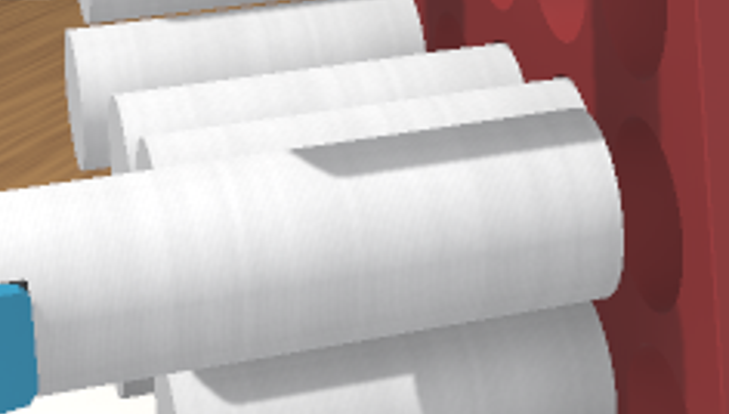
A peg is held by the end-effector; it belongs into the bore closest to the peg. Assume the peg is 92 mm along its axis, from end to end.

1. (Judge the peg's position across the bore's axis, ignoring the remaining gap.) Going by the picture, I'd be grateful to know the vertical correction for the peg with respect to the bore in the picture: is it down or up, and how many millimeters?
Down, 3 mm

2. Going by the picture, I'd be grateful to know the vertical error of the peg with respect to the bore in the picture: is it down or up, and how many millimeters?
Up, 3 mm

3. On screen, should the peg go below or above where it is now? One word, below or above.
below
